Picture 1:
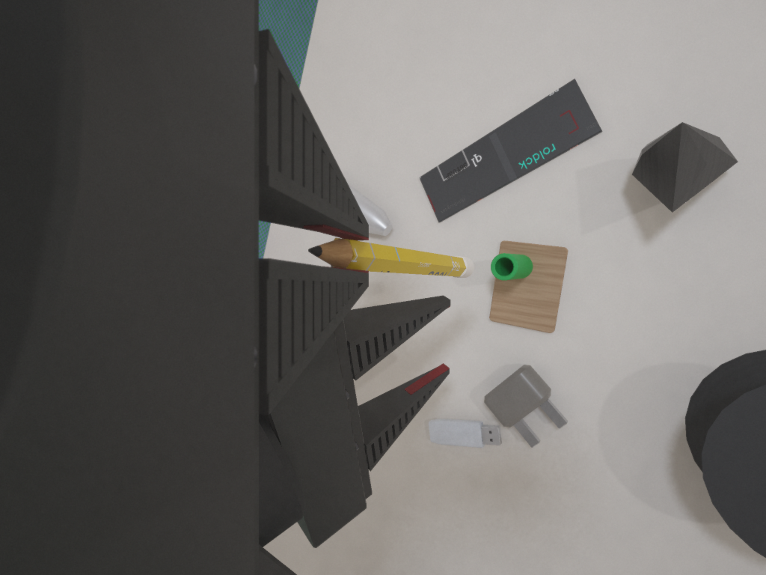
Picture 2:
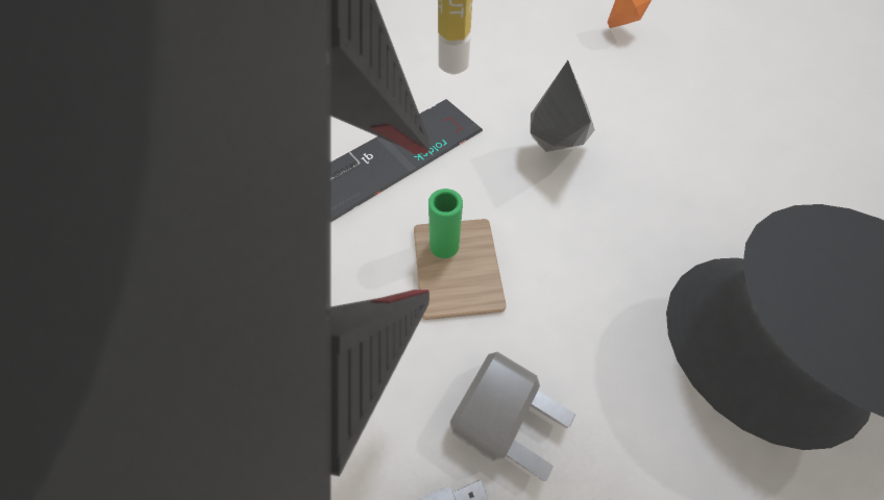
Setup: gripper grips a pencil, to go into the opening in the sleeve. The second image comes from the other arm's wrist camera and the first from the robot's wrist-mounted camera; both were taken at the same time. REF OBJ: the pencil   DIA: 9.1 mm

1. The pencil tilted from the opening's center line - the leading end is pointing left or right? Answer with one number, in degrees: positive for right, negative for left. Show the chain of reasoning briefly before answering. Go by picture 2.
Leading end at (453, 67)
10 mm back along its center line: (454, 33)
If it were straight, that would be at (454, 34)
The difference has a component of 0.4 px left
At about 3.6 px/mm, that's 0.4 / 3.6 = 0.1 mm
Its rear end leans asin(0.1 / 10) = 1° that way, so its leading end points right
So: 1

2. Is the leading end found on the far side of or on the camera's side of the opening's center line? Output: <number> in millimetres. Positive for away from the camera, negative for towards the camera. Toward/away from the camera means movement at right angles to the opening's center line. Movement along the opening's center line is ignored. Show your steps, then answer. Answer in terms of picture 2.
Picture 2: leading end at (453, 67), opening at (445, 201)
Picture 1: leading end at (464, 267), opening at (503, 266)
Let g be the gap along the axis, d the offset away from picture 2's camera, and s the offset to the right in picture 2
s ≈ 1.3 mm
In picture 2 it looks 40.0 mm out along the axis: 0.6 g + 0.8 d = 40.0
In picture 1 it looks 0.0 mm across the axis (down is positive): -0.96 d + 0.29 s = 0.0
Solving: g = 66.1 mm, d = 0.4 mm
So: 0.4
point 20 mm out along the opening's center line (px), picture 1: (493, 267)
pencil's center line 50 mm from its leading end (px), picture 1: (413, 261)
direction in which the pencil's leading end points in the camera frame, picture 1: [0.51, 0.00, 0.86]
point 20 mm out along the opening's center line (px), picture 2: (446, 171)
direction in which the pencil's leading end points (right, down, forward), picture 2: [0.00, 0.53, 0.84]
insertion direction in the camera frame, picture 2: [-0.01, 0.50, 0.87]
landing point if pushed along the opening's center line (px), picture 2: (448, 201)
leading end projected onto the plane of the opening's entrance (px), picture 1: (506, 266)
